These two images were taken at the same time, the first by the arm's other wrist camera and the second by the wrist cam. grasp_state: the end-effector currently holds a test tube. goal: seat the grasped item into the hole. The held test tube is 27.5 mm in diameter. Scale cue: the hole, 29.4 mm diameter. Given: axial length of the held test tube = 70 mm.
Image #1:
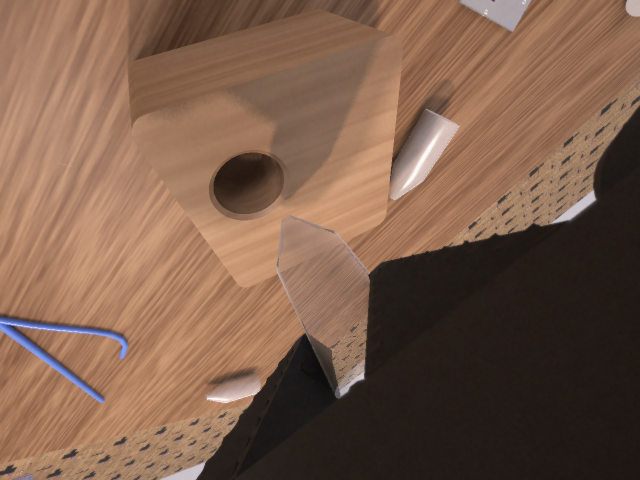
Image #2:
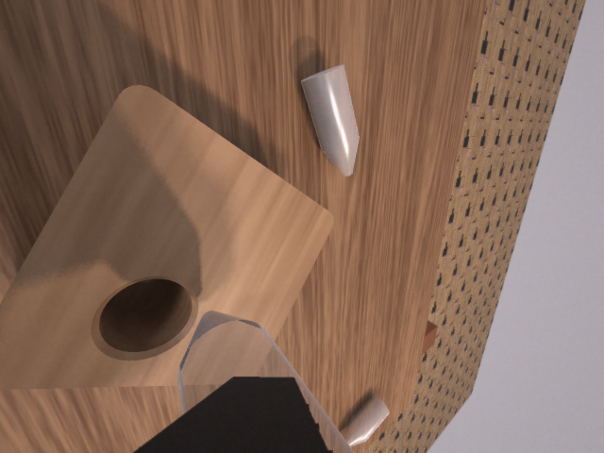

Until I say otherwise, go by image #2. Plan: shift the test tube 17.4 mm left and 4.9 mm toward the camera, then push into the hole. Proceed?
No. Tilt the test tube's rear end 4° right and 4° away from the camera, pivoting on its leading end. Then make that move, and guide it straight in.
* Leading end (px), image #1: x=288, y=221
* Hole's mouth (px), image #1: x=252, y=188
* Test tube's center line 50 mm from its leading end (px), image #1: x=344, y=310
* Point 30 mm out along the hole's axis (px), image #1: x=278, y=237
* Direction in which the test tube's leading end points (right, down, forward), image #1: [-0.43, -0.60, 0.67]
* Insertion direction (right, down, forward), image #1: [-0.44, -0.67, 0.60]
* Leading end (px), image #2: x=210, y=319
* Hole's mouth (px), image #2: x=150, y=318
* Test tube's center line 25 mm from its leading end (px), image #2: x=229, y=363
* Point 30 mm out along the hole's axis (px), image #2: x=165, y=378
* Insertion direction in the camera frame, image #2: [-0.59, -0.26, 0.76]
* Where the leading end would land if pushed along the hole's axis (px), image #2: x=202, y=305
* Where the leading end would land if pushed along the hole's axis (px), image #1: x=280, y=208

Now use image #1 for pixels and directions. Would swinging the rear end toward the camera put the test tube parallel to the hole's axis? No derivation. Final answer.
No

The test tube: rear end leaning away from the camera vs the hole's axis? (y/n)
No
